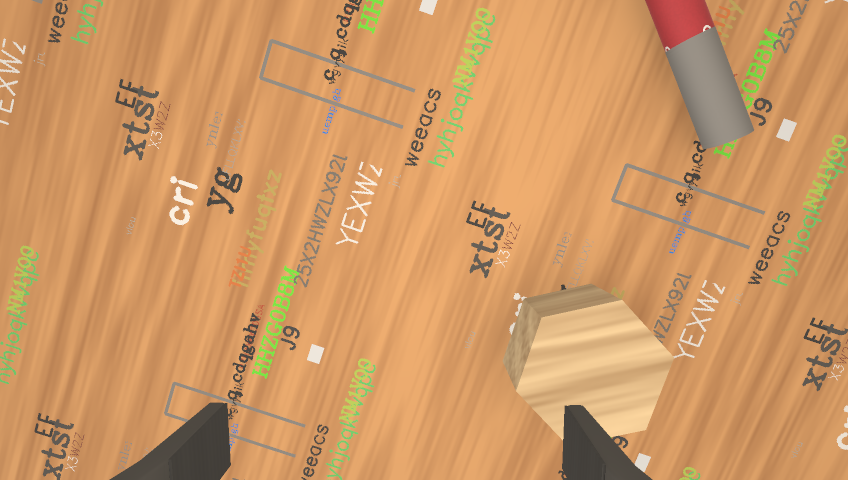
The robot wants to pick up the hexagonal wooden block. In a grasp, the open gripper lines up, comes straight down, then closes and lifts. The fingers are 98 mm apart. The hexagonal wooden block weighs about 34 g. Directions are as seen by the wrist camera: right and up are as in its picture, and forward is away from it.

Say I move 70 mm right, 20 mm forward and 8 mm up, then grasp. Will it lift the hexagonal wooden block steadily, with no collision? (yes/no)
no
